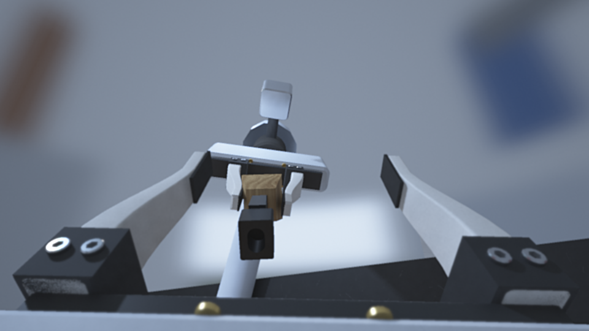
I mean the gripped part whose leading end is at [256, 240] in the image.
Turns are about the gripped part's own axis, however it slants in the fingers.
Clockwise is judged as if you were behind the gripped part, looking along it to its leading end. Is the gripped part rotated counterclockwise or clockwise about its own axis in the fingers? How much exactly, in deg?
clockwise, 9°

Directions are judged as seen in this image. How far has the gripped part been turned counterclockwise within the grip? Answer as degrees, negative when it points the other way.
9
